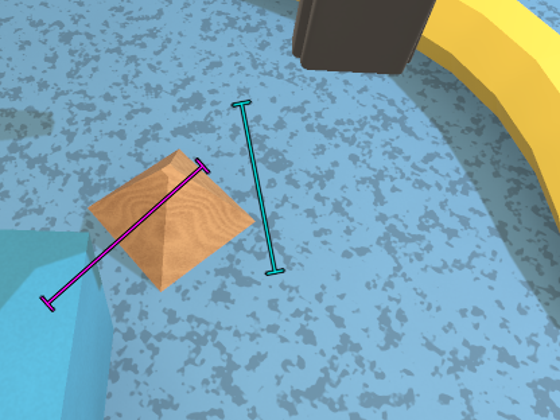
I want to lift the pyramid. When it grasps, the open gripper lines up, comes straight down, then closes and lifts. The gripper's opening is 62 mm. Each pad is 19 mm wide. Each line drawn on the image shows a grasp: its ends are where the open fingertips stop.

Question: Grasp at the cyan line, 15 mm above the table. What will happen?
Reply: The fingers miss it, and close on air.
